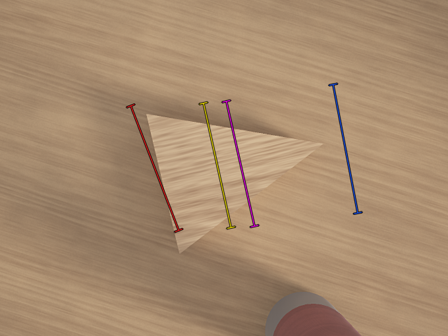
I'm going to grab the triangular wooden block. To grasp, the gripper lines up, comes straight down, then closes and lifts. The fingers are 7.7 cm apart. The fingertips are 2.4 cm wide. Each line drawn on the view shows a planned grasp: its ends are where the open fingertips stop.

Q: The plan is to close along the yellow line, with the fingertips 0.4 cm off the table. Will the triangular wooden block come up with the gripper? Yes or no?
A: Yes
